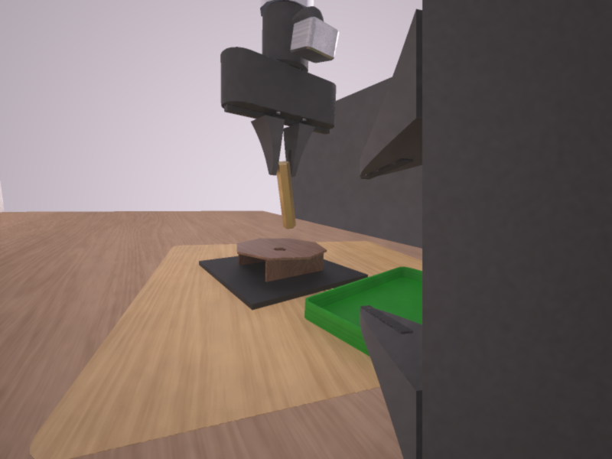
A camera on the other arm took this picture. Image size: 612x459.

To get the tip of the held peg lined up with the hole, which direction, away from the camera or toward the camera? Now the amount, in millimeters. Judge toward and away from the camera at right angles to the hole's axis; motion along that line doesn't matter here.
Unclear from this view: somewhere between 3.0 mm toward and 21.0 mm away. I'd look again from closer, or from another side.
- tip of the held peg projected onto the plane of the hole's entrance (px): [288, 250]
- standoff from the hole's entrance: 31.1 mm
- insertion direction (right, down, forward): [-0.04, 0.99, 0.16]
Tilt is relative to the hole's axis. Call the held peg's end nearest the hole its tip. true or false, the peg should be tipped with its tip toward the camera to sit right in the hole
true
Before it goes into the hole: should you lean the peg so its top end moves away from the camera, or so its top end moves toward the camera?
away
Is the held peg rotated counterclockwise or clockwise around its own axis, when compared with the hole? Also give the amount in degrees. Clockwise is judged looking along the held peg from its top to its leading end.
Unclear from this view: somewhere between 29° clockwise and 8° counterclockwise. I'd look again from closer, or from another side.
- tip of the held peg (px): [289, 226]
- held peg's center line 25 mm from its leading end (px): [287, 208]
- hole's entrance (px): [280, 249]
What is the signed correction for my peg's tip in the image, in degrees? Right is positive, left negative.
-8°
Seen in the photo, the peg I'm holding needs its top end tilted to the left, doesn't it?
No
